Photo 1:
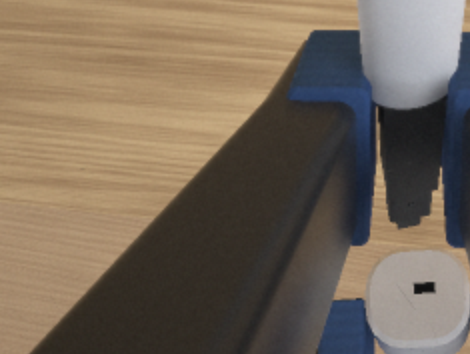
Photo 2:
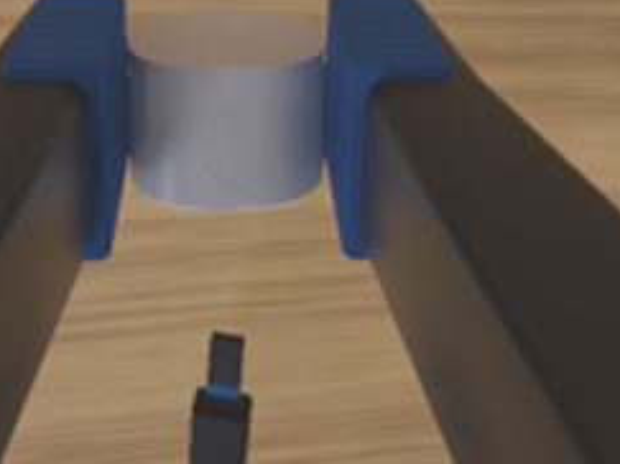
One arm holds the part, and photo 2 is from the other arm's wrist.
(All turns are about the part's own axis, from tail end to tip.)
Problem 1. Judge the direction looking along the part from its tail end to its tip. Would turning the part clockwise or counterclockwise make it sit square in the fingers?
clockwise
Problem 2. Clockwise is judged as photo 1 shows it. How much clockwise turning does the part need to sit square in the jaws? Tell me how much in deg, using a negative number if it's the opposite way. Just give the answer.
12
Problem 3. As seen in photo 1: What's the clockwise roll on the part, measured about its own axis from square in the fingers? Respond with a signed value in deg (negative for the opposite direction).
-12
